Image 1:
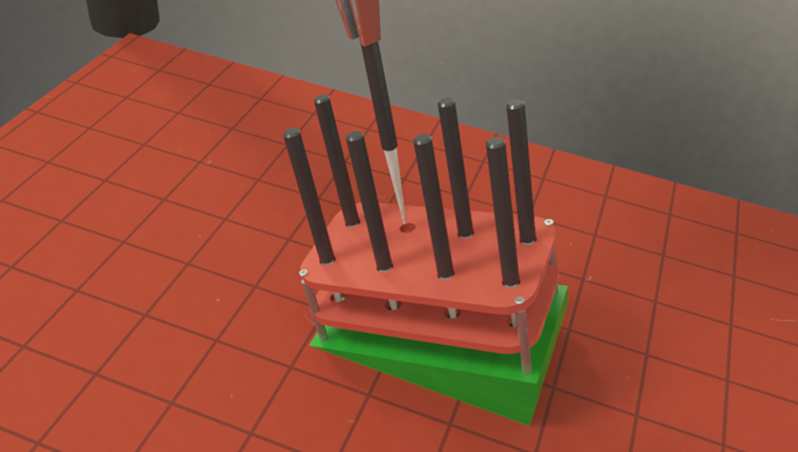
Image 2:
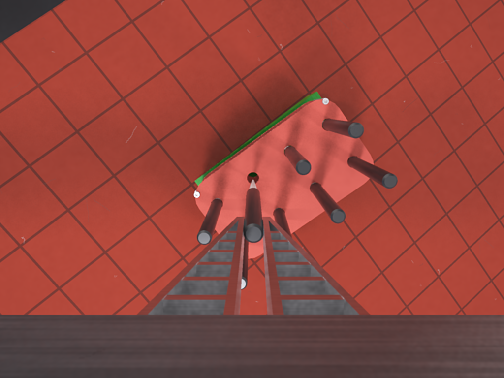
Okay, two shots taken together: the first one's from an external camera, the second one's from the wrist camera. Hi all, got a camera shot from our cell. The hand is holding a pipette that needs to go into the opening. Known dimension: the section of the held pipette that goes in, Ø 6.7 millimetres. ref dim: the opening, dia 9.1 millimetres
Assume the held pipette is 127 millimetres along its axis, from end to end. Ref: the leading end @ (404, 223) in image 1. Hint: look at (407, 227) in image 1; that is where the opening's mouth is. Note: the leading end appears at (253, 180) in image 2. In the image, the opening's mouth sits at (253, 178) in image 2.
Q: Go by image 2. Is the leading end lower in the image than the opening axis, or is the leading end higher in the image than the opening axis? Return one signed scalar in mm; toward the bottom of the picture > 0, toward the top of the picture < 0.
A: 1.1
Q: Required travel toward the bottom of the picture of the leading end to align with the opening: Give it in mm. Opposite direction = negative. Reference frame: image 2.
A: -1.1
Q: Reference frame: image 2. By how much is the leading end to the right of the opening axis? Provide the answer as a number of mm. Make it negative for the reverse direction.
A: 0.0
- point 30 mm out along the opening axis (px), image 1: (398, 182)
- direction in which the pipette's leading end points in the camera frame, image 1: [0.17, 0.80, 0.58]
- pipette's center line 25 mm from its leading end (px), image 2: (253, 186)
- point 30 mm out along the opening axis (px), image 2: (253, 186)
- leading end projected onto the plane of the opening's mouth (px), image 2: (253, 179)
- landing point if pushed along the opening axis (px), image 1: (405, 228)
